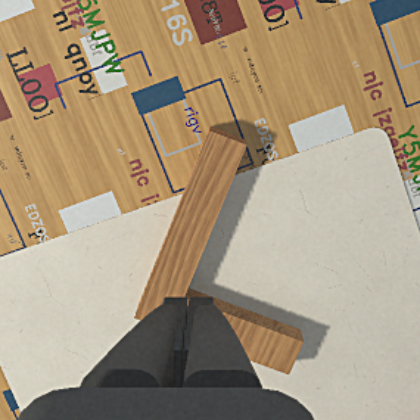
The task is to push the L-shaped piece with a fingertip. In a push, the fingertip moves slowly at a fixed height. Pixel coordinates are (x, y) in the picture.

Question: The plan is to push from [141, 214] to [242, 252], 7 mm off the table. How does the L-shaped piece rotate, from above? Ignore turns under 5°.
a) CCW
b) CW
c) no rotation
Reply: b
